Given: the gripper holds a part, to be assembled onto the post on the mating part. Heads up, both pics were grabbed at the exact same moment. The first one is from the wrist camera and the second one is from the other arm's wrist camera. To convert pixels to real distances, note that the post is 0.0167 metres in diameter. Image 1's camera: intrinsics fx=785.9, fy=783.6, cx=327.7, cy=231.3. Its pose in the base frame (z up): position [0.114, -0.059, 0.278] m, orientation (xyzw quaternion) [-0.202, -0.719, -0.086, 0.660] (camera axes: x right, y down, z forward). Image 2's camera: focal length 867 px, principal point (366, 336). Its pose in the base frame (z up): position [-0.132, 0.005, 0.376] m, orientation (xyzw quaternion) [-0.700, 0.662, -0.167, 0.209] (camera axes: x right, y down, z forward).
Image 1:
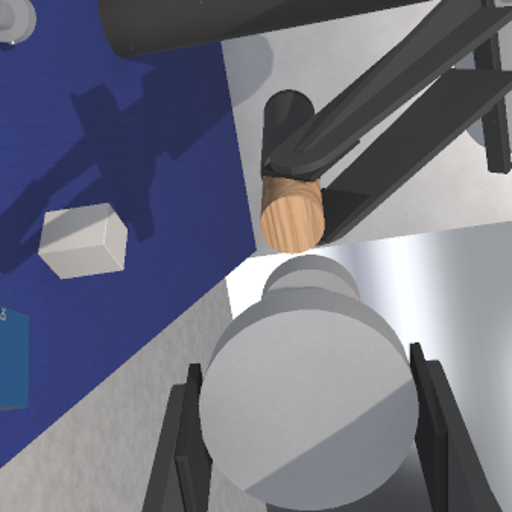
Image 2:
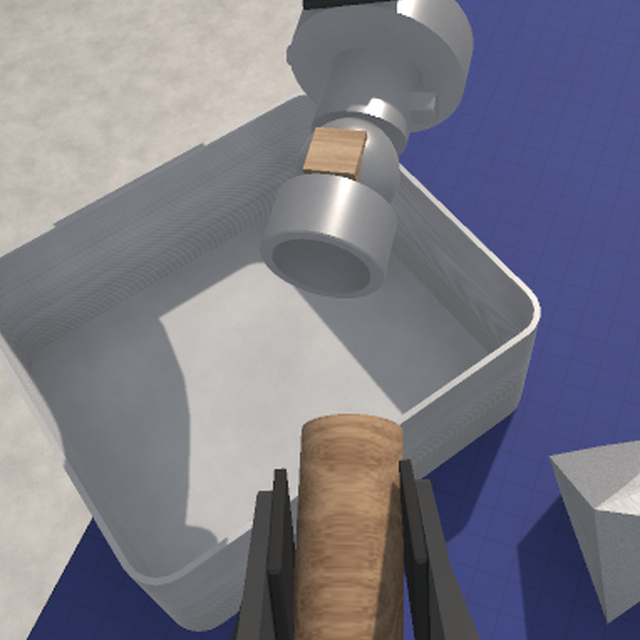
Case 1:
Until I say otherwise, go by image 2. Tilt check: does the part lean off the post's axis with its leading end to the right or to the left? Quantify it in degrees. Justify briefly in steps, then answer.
Leading end at (321, 267)
50 mm back along its center line: (381, 54)
If it were straight, that would be at (330, 52)
The difference has a component of 50.9 px to the right
At about 4.98 px/mm, that's 50.9 / 4.98 = 10.2 mm
Its back end leans asin(10.2 / 50) = 12° that way, so its leading end points to the left
=> 12° left

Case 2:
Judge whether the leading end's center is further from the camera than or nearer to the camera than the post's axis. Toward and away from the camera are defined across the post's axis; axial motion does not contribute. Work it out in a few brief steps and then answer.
Image 2: leading end at (321, 267), post at (352, 431)
Image 1: leading end at (310, 301), post at (292, 225)
Let g be the gap along the axis, d the offset away from image 2's camera, and s the offset to the right in image 2
s ≈ -6.2 mm
In image 2 it looks 28.7 mm out along the axis: 0.94 g - 0.33 d - 0.01 s = 28.7
In image 1 it looks 3.7 mm across the axis (right is positive): -0.96 d - 0.26 s = 3.7
Solving: g = 29.7 mm, d = -2.2 mm
=> nearer

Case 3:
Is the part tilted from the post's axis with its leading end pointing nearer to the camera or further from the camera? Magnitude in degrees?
1° further

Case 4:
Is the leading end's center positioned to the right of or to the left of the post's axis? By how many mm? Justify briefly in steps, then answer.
Leading end at (321, 267), post at (352, 431)
Gap along the axis ≈ 29.6 mm
Pushed straight on, it lands at (314, 426)
Its miss has a component of 38.2 px to the left
Scale that way ≈ 6.13 px/mm
Offset = 38.2 / 6.13 = 6.2 mm
=> 6.2 mm left

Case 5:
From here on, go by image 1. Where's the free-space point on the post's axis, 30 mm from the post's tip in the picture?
(294, 282)

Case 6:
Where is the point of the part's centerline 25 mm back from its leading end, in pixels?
(310, 342)

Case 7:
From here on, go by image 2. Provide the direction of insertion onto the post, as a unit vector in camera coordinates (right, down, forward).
[-0.02, 0.90, -0.43]

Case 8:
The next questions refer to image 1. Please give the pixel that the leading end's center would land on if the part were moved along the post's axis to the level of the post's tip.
(307, 243)
